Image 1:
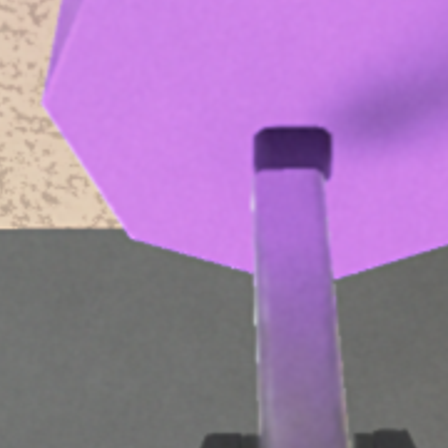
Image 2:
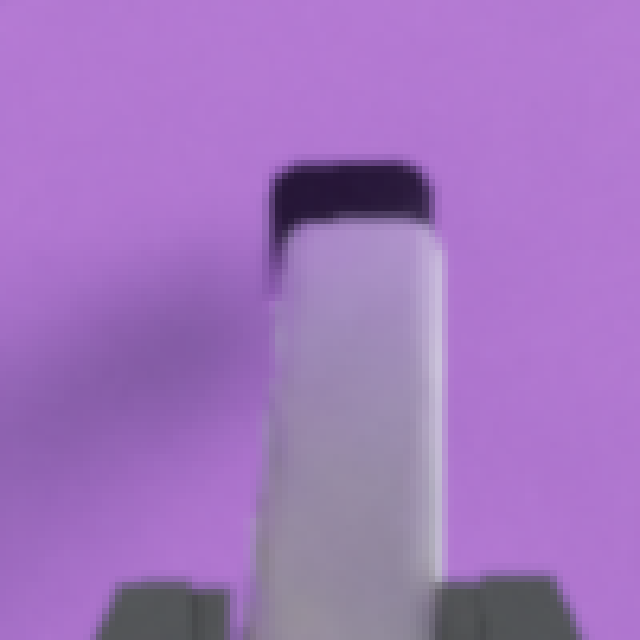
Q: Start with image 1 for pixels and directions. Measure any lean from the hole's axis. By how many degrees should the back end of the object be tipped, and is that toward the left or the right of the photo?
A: 2°, toward the left.
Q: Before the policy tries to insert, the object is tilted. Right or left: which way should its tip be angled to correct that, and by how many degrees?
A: Right, 2 degrees
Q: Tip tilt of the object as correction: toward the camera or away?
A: As correction, the tip should be tilted 6° toward the camera.
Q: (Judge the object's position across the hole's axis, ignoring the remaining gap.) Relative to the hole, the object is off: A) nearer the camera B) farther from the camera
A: A
